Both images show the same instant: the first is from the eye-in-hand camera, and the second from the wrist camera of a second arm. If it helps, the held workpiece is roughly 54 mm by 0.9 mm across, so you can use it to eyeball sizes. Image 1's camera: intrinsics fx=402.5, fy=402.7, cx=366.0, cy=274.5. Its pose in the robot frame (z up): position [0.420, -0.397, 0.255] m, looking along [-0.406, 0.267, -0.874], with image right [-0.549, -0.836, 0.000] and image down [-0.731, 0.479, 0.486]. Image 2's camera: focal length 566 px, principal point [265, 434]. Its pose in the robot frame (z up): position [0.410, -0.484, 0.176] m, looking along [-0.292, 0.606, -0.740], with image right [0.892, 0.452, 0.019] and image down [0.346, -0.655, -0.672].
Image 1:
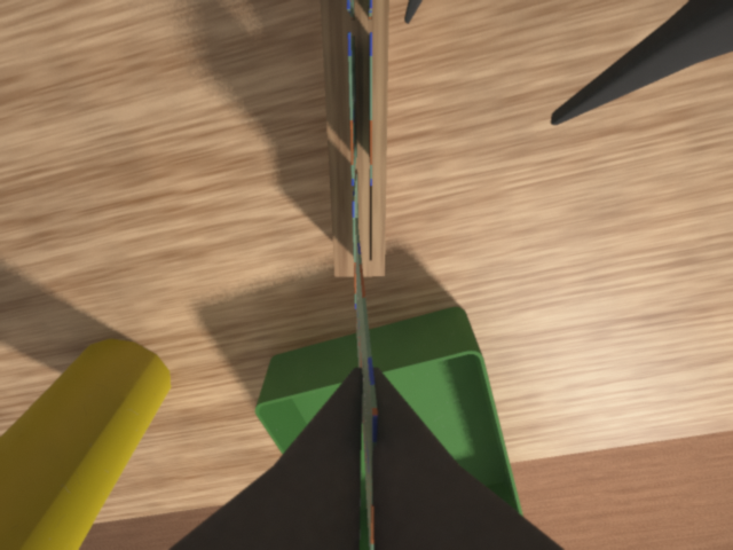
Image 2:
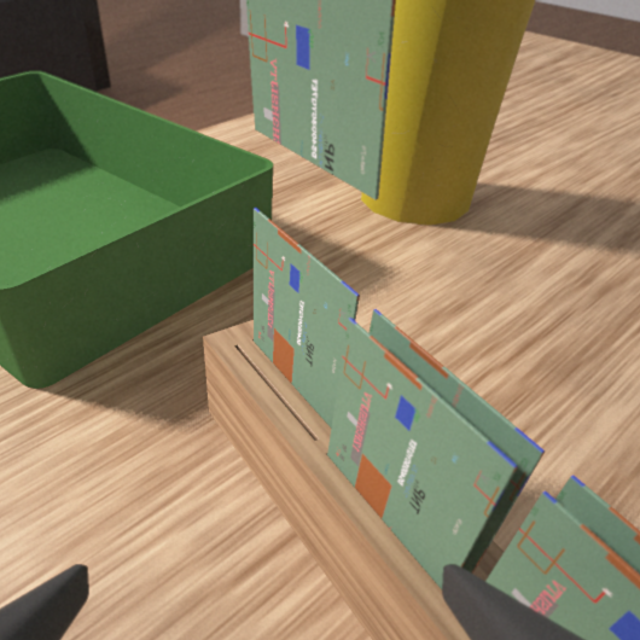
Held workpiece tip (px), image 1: [357, 280]
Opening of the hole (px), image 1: [370, 217]
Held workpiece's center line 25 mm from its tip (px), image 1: [360, 320]
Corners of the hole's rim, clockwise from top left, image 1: [369, 171], [371, 171], [371, 259], [369, 259]
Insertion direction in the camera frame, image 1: [0.00, -0.49, 0.87]
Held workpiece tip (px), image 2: [309, 160]
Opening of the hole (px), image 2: [273, 388]
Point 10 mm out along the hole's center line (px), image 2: [274, 367]
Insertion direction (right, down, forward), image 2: [-0.02, 0.67, 0.74]
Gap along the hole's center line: 76.9 mm
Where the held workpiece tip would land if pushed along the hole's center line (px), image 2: [292, 388]
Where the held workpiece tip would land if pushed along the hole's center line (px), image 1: [359, 212]
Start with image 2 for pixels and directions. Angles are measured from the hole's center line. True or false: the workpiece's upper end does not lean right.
true
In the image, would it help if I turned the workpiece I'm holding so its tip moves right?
No
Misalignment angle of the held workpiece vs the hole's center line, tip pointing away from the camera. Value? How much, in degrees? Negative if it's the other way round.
-1
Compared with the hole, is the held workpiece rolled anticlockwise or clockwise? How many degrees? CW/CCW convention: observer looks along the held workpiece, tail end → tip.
0°
